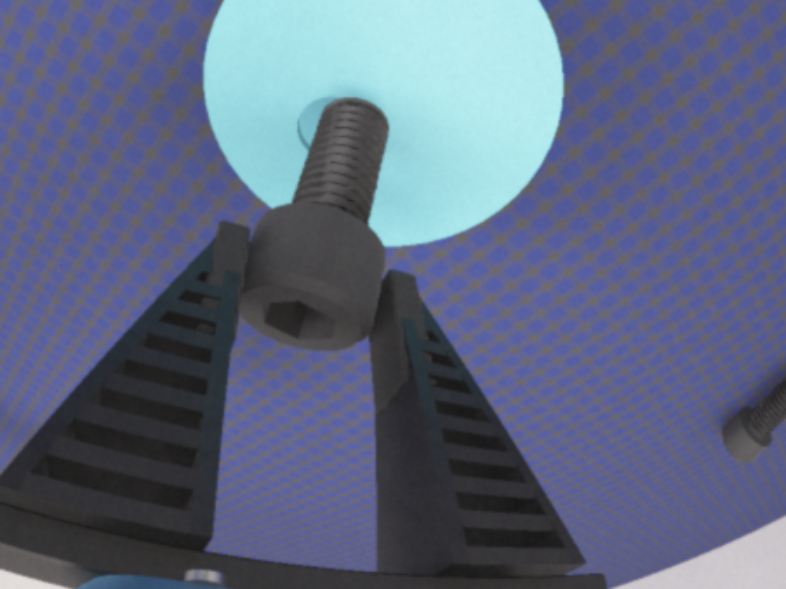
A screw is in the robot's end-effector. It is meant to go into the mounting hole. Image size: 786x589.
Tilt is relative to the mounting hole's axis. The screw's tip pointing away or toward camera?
toward
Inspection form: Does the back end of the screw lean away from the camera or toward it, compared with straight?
The back end leans 18° away from the camera.
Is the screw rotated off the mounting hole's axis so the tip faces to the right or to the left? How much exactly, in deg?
4° right
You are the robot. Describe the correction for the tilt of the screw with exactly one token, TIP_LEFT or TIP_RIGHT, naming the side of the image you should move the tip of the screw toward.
TIP_LEFT
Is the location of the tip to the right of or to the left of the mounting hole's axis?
right
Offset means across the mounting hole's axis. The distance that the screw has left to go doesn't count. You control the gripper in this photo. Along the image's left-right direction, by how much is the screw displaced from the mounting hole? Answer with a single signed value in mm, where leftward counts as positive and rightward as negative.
-6.1 mm
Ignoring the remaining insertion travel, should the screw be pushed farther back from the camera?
Yes.
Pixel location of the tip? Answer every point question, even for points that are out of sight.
(355, 122)
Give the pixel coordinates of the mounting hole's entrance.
(332, 129)
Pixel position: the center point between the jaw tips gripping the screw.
(312, 269)
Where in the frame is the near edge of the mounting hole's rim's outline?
(338, 97)
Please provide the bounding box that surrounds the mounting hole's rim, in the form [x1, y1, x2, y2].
[297, 96, 368, 160]
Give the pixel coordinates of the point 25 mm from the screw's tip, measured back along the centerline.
(337, 186)
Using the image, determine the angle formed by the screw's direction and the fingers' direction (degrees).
20
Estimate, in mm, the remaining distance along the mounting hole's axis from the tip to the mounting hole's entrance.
5.4 mm
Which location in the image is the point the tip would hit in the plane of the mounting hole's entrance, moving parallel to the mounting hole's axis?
(356, 115)
